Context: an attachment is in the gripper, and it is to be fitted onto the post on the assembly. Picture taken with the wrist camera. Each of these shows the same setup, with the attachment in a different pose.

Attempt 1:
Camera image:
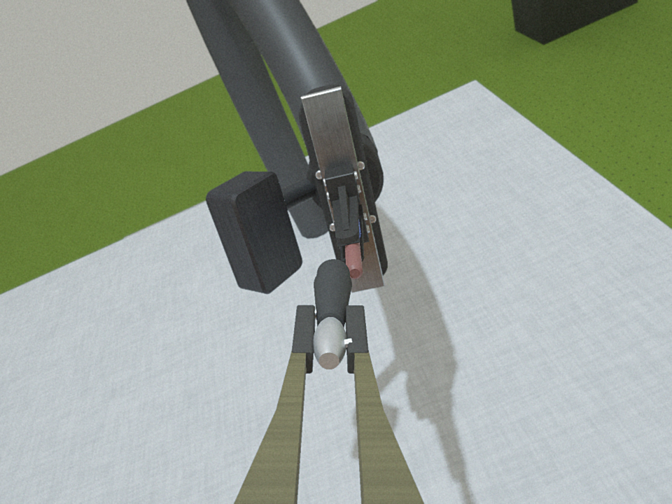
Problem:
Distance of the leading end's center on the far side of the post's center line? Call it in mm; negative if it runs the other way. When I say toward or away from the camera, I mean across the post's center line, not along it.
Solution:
-1
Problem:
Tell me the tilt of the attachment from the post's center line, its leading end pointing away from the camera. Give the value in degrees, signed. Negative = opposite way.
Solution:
5
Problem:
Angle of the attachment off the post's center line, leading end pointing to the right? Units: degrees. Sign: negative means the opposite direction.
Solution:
1
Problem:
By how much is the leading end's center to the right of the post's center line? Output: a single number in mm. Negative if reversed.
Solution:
-9
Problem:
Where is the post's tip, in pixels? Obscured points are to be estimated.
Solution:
[354, 273]
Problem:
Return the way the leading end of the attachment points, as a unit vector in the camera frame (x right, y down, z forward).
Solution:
[0.01, -0.37, 0.93]

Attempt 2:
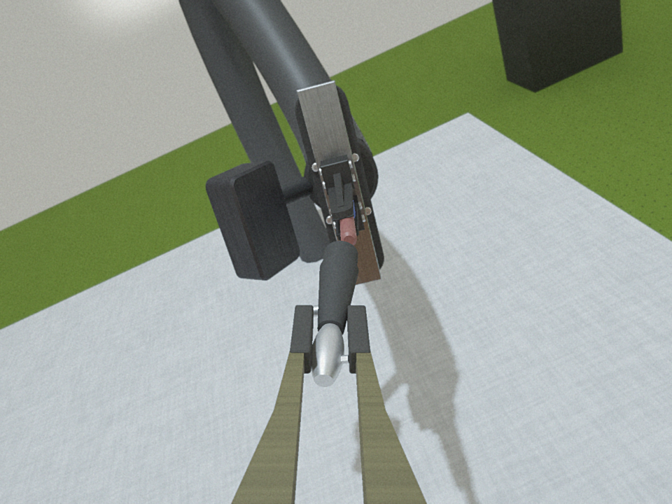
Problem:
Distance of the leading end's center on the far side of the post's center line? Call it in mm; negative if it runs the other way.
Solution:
1
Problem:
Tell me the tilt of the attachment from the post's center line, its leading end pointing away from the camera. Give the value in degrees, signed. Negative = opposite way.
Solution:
-17
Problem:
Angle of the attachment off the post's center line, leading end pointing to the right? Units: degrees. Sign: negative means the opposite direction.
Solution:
7
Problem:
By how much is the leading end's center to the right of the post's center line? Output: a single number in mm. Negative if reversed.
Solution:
-4
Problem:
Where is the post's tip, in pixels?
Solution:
[349, 240]
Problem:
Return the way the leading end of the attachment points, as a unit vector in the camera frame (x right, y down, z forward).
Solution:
[0.09, -0.62, 0.78]

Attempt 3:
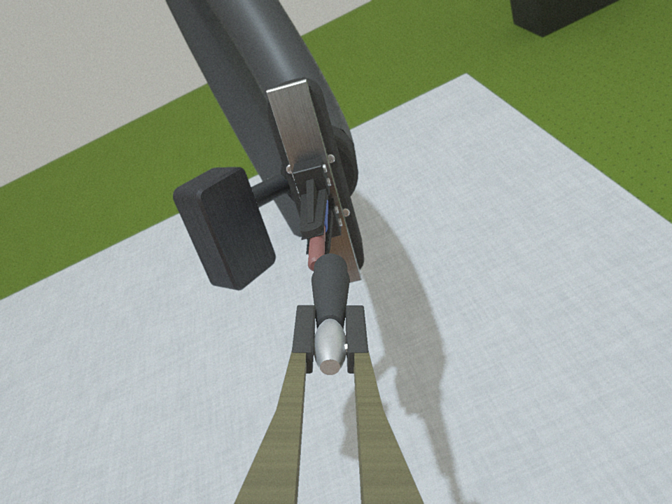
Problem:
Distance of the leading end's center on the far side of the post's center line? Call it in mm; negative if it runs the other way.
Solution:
0
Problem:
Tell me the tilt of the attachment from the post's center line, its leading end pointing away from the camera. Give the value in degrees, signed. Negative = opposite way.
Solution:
0
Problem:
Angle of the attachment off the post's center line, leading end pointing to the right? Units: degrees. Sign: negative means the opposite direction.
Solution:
0
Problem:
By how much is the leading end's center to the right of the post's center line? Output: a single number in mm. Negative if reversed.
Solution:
6
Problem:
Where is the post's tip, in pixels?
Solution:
[315, 265]
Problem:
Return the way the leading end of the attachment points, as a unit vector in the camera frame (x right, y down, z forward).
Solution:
[-0.01, -0.45, 0.89]

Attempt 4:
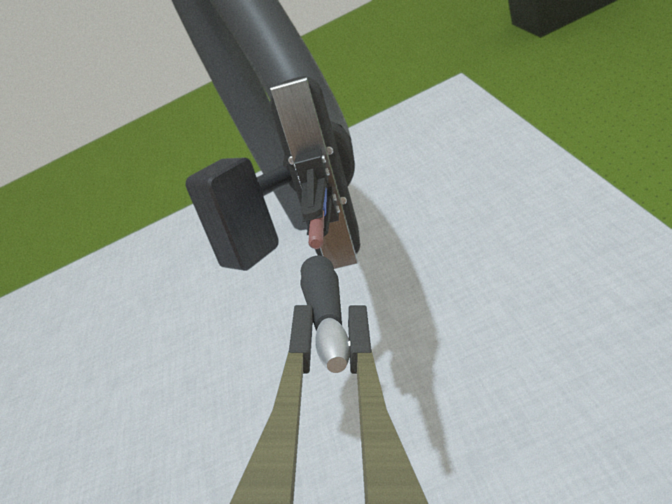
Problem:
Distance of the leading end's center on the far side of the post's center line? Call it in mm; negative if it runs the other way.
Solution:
-2
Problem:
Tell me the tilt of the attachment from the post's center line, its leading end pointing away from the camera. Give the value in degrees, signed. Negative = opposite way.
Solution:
2
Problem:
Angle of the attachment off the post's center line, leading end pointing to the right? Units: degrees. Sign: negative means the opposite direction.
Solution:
-7
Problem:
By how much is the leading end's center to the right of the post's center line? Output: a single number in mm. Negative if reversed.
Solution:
1
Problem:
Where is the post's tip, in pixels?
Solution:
[315, 243]
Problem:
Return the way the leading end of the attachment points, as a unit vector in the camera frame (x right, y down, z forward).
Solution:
[-0.14, -0.42, 0.90]

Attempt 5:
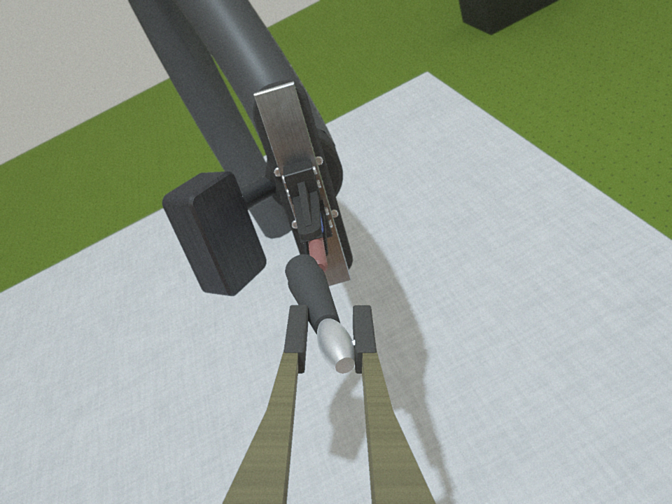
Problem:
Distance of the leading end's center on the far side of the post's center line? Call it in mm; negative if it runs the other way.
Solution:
-1
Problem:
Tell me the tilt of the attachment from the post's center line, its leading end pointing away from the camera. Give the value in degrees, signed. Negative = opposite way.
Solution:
-1
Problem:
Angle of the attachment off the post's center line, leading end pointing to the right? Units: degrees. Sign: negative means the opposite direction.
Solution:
-10
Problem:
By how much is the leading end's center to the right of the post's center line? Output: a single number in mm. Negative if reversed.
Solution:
-8
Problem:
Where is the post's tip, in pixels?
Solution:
[319, 268]
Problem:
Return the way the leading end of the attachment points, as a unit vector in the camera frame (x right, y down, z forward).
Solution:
[-0.28, -0.44, 0.86]

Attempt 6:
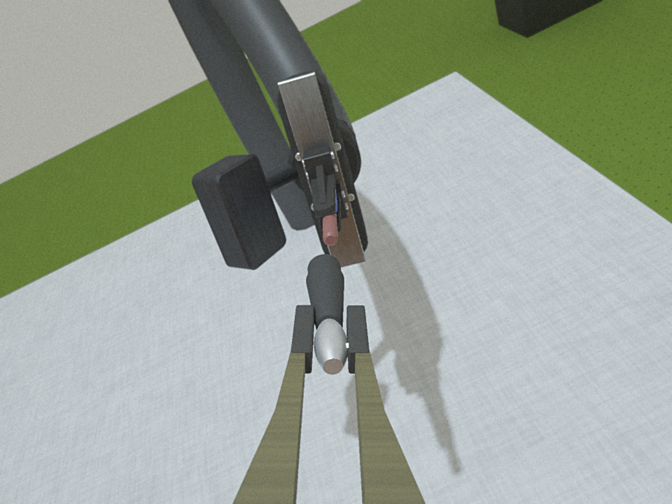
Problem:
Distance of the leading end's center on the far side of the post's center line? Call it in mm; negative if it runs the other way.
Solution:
2
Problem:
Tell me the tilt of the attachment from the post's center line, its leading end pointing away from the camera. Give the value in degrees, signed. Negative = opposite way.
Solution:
0
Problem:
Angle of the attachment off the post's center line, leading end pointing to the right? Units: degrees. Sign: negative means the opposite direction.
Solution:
-2
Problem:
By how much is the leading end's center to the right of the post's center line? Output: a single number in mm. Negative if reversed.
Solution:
-3
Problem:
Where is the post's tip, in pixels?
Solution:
[330, 240]
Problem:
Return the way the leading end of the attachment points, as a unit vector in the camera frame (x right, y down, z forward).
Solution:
[-0.07, -0.44, 0.90]

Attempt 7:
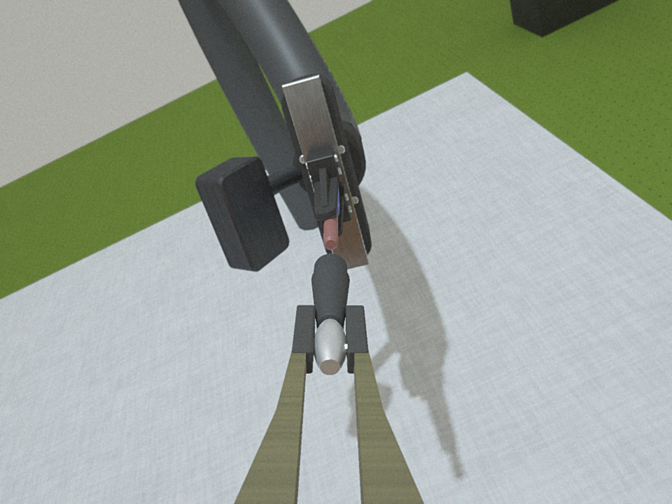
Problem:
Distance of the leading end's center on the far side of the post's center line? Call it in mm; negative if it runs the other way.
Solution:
0
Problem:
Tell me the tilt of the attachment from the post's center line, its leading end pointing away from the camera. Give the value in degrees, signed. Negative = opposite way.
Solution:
0
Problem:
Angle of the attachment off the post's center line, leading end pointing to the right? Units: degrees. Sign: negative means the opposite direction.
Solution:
0
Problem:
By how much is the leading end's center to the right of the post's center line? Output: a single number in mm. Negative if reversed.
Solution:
0
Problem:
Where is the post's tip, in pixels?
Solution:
[330, 244]
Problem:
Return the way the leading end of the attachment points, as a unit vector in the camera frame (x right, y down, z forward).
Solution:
[-0.01, -0.45, 0.89]

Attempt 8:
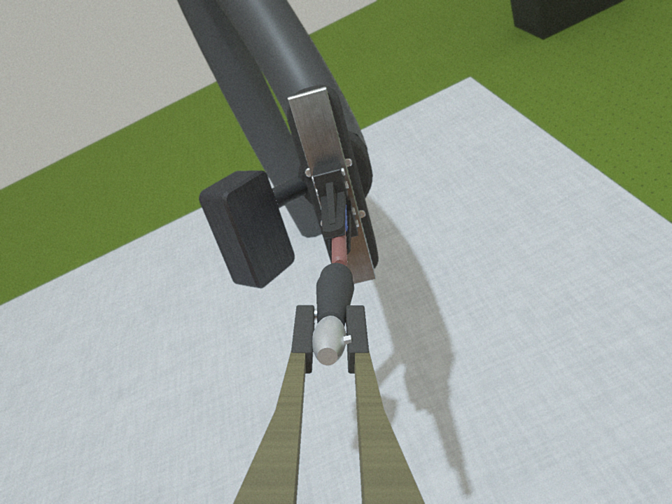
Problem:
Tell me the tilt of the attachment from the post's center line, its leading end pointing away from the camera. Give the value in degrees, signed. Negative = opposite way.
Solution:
8
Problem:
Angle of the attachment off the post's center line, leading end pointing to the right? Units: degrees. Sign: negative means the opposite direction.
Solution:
3
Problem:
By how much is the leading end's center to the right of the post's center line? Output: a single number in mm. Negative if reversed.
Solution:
-2
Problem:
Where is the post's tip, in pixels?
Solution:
[339, 264]
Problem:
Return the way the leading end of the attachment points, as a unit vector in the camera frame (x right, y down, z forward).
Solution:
[0.04, -0.32, 0.95]
